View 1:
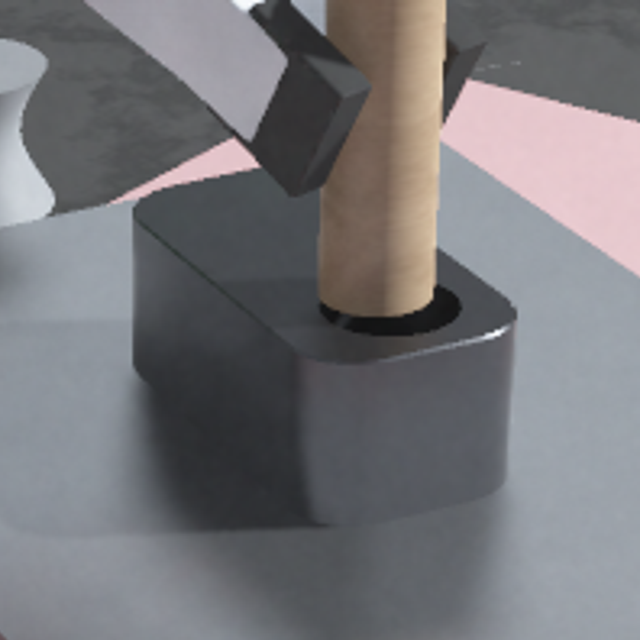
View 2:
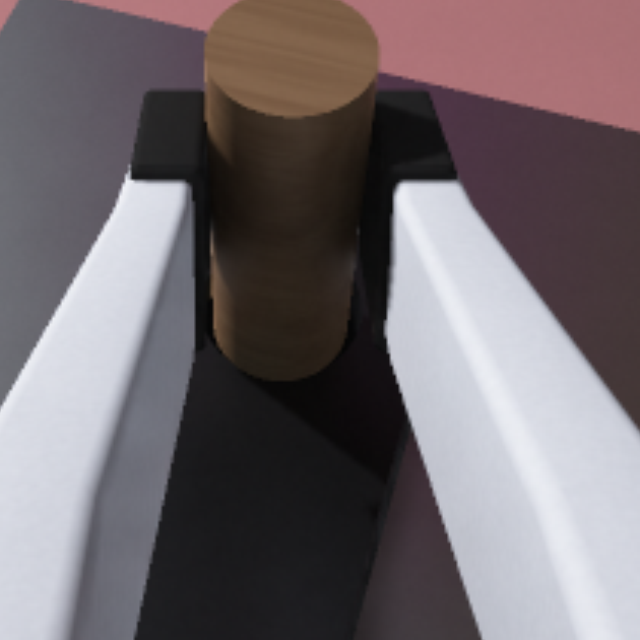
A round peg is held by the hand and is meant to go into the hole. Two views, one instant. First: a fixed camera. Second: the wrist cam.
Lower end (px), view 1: (375, 292)
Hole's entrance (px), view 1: (390, 306)
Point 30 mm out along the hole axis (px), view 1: (396, 127)
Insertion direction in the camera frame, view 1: [0.06, 0.84, 0.54]
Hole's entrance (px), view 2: (281, 306)
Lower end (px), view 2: (280, 322)
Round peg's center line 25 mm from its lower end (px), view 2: (285, 212)
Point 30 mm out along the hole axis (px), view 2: (286, 171)
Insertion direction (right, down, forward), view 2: [0.00, 0.60, 0.80]
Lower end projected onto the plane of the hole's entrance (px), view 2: (280, 327)
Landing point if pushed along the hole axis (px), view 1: (375, 299)
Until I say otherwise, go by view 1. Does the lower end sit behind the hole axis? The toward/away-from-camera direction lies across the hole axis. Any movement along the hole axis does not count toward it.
Yes
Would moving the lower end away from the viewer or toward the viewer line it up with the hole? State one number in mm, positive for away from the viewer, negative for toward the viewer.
-2.4
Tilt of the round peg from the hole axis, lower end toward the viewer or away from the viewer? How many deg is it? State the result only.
0°
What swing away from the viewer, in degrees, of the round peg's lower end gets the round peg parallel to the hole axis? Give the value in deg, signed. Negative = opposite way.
0
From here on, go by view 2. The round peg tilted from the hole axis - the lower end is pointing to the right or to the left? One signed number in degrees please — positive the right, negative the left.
0
